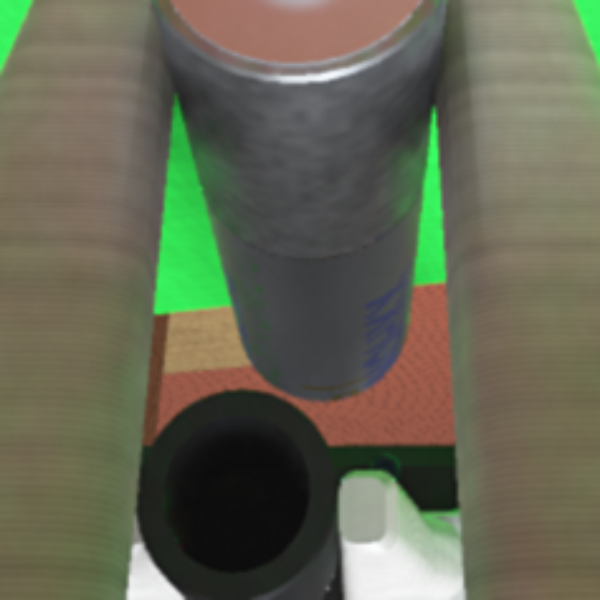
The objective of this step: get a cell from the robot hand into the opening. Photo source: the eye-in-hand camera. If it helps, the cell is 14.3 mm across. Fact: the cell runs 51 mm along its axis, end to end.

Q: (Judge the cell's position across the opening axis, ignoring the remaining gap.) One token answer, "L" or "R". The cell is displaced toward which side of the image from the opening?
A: R

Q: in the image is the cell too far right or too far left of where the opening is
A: too far right

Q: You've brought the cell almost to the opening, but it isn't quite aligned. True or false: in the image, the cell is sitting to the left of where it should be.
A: False

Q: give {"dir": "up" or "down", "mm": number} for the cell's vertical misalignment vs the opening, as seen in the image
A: {"dir": "up", "mm": 7.6}

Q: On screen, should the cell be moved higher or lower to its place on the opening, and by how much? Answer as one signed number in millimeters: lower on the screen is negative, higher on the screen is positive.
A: -7.6 mm

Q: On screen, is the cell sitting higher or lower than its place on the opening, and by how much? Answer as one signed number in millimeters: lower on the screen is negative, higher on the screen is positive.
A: +7.6 mm
